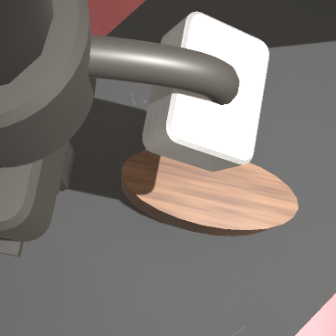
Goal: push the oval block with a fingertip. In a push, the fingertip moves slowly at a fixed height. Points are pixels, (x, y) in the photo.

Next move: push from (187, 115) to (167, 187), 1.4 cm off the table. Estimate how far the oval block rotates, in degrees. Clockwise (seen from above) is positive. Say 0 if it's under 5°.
-35
